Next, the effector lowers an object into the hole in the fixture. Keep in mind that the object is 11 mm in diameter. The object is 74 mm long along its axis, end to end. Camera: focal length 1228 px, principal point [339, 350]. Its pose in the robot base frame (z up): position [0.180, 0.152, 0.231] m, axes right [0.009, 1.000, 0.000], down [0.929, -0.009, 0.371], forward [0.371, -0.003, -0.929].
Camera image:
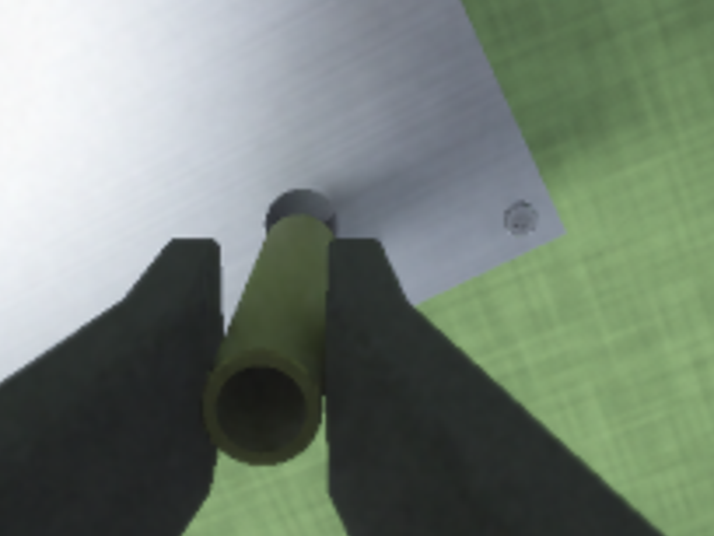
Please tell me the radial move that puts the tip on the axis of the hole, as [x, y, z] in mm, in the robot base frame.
[-0.8, 0.0, 0.0]
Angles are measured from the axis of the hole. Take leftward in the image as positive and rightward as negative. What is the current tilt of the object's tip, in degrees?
-1.6°
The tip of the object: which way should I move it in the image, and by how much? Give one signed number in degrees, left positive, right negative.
1.6°
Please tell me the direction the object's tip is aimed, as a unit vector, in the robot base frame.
[0.11, 0.02, -0.99]
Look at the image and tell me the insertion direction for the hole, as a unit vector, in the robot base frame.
[0.00, 0.00, -1.00]
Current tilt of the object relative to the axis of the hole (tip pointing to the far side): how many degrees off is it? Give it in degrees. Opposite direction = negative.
6.1
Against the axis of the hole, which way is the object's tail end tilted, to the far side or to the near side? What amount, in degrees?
near side, 6.1°
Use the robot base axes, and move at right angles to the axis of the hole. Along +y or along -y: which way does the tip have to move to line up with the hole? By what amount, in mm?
0.0 mm
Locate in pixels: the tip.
[300, 251]
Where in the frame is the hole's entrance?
[302, 225]
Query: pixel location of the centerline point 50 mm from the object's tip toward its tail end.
[278, 340]
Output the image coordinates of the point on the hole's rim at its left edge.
[265, 221]
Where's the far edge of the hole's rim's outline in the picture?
[298, 260]
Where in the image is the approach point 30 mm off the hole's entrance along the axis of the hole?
[295, 288]
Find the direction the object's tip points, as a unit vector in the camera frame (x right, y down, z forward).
[0.02, -0.27, 0.96]
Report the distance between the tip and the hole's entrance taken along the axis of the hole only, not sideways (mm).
11.5 mm
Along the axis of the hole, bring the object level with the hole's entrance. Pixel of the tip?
[302, 229]
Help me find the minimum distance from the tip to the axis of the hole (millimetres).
0.8 mm
